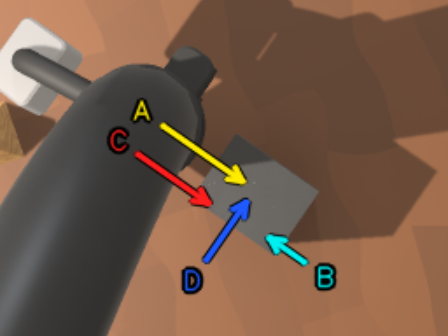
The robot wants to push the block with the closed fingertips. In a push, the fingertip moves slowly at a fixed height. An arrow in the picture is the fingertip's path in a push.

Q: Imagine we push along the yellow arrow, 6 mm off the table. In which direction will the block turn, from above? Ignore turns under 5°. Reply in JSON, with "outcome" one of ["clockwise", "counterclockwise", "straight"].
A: {"outcome": "straight"}
